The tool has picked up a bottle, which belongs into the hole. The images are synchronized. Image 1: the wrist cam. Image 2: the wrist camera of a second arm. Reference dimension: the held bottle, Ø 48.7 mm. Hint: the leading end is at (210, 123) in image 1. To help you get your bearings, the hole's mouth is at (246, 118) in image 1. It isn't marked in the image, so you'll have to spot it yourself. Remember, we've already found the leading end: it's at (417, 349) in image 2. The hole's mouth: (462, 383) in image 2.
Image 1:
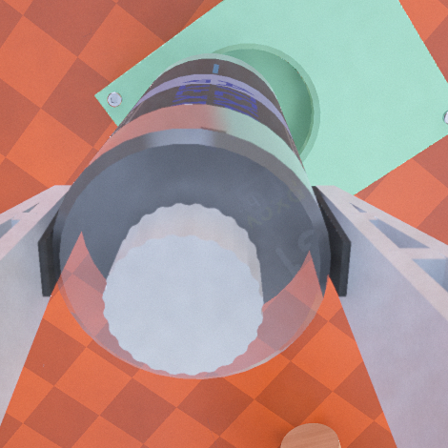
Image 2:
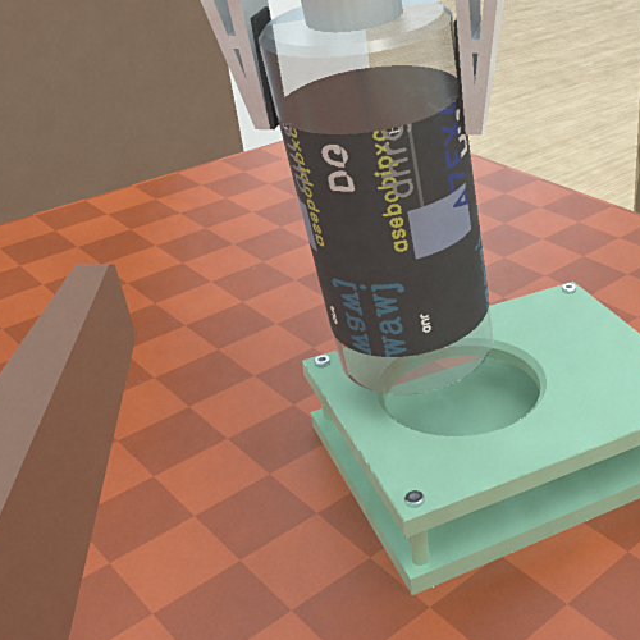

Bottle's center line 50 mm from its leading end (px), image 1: (203, 169)
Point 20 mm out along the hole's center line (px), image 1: (251, 129)
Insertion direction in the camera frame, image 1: [0.00, -0.25, 0.97]
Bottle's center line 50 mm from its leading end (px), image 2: (391, 208)
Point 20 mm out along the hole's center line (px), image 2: (458, 330)
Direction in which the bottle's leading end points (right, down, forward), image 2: [0.08, 0.82, 0.57]
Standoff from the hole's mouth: 11.8 mm
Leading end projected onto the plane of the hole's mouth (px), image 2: (420, 380)
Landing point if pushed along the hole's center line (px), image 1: (209, 117)
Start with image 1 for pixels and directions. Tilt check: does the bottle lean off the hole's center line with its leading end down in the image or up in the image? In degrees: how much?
Up, 3.6 degrees
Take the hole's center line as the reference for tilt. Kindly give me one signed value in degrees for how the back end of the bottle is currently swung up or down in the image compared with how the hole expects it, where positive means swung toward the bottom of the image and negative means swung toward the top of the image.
+3.6°
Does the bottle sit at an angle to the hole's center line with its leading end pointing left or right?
Right
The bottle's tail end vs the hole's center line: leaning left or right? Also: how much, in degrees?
Left, 3.7 degrees
